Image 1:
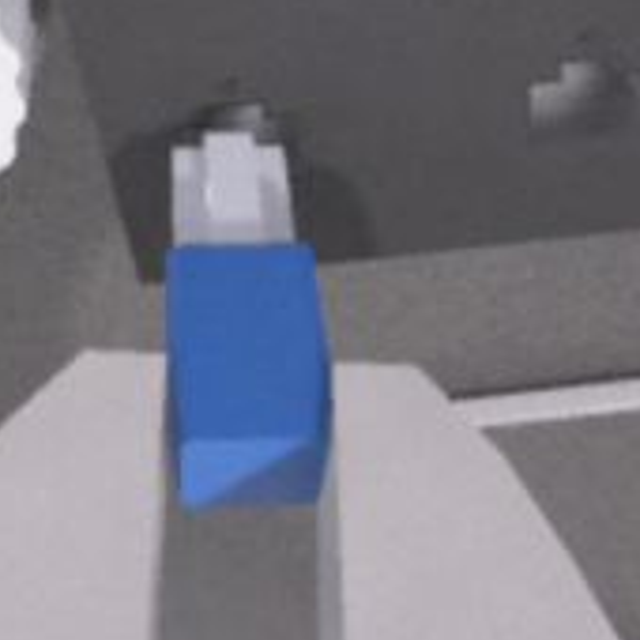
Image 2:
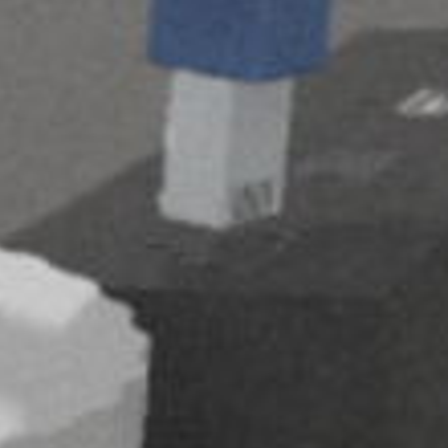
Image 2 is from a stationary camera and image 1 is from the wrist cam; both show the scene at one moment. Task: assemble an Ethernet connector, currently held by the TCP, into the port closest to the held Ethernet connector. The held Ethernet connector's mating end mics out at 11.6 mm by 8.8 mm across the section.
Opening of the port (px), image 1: (242, 149)
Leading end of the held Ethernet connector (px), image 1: (226, 166)
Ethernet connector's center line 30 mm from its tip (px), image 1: (248, 418)
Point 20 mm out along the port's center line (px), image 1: (245, 279)
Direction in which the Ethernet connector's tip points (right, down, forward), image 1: [-0.03, -0.68, 0.74]
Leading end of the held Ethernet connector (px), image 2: (221, 214)
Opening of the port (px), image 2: (238, 248)
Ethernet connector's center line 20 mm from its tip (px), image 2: (240, 15)
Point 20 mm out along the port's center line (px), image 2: (225, 50)
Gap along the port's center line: 3.9 mm
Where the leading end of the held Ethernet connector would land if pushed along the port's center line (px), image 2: (224, 252)
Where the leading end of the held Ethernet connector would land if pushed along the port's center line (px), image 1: (226, 144)

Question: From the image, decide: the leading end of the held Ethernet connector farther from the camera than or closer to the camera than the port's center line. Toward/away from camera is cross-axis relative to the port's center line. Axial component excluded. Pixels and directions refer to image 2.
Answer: Closer

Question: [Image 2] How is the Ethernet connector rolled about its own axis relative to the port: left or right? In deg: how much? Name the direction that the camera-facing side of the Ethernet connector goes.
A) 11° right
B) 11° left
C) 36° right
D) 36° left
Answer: B

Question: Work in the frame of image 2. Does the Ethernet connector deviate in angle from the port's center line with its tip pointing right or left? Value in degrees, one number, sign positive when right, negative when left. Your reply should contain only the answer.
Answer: -9

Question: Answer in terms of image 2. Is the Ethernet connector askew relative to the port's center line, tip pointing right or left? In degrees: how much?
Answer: Left, 9°
